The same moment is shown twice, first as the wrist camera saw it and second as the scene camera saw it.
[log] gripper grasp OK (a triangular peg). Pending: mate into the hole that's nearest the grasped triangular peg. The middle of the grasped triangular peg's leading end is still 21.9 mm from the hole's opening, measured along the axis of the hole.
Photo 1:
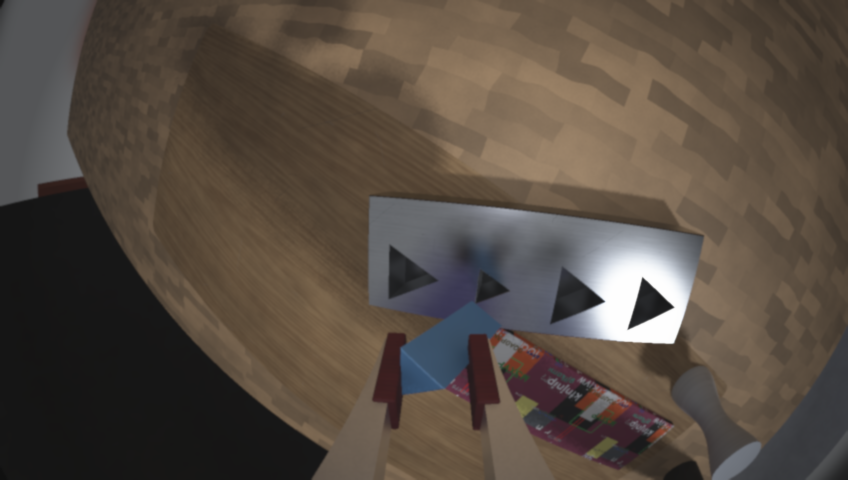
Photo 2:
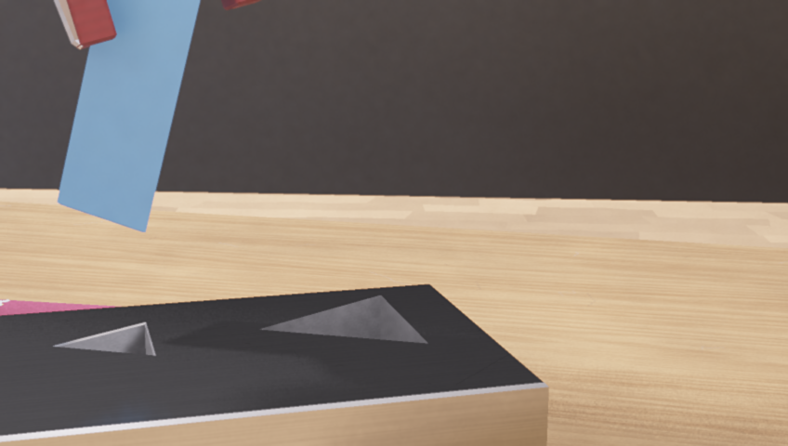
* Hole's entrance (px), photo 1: [488, 287]
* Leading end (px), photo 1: [480, 320]
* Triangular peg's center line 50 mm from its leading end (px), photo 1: [424, 369]
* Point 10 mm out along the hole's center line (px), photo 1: [486, 295]
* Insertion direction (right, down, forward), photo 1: [0.26, -0.21, 0.94]
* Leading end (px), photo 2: [112, 213]
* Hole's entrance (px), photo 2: [118, 340]
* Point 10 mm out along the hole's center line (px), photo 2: [115, 287]
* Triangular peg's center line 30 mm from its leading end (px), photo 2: [148, 54]
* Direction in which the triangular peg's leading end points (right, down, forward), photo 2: [-0.27, 0.93, 0.25]
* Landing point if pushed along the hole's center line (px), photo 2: [117, 328]
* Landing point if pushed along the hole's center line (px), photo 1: [485, 301]

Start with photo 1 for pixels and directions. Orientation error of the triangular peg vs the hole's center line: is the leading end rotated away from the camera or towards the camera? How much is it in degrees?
Away, 5°

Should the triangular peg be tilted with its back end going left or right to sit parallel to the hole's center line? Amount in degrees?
Right, 15°

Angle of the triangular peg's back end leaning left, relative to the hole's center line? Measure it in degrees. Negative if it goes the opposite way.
+15

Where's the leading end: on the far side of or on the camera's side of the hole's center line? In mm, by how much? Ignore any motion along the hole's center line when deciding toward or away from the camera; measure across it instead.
Far side, 7.5 mm

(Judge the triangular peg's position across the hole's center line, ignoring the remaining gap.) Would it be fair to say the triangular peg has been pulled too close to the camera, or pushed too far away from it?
pushed
